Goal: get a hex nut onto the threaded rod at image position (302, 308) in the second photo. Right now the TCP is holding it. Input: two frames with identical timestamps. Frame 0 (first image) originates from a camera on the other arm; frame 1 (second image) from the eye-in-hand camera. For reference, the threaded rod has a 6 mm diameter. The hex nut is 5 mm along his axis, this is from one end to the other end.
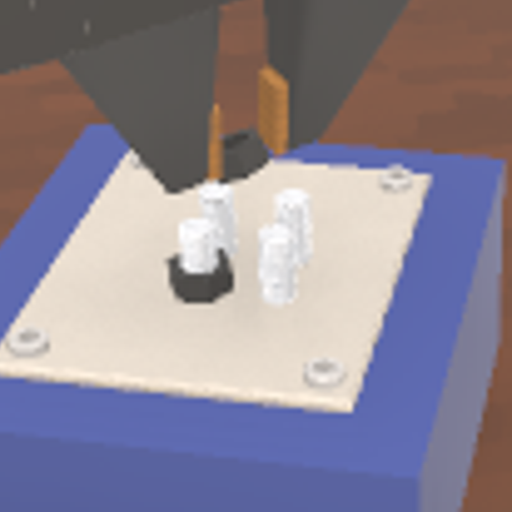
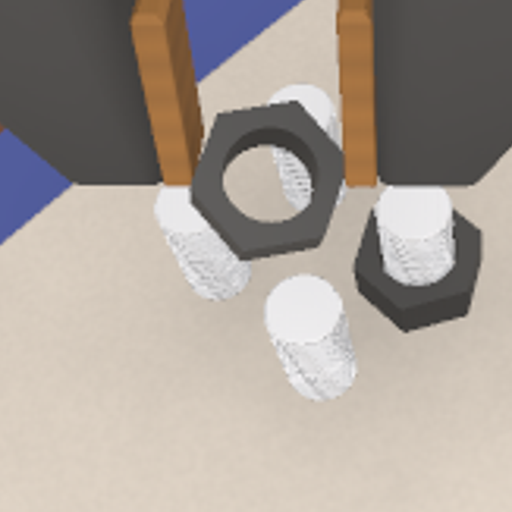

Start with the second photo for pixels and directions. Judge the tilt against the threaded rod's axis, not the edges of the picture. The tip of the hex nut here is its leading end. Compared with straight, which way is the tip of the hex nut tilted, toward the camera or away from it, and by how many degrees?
Away from the camera, 22°
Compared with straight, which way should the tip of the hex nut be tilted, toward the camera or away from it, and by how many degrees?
Toward the camera, 22°
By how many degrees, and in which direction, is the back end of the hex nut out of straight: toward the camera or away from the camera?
22°, toward the camera
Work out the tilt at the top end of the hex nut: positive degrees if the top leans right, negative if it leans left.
+6°
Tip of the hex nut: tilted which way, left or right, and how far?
6° to the left
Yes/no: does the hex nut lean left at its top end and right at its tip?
no
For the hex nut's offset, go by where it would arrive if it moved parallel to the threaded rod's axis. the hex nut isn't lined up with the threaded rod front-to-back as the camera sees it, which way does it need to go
forward, toward the camera
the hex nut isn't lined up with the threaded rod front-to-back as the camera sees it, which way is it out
back, away from the camera
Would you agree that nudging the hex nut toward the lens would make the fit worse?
No
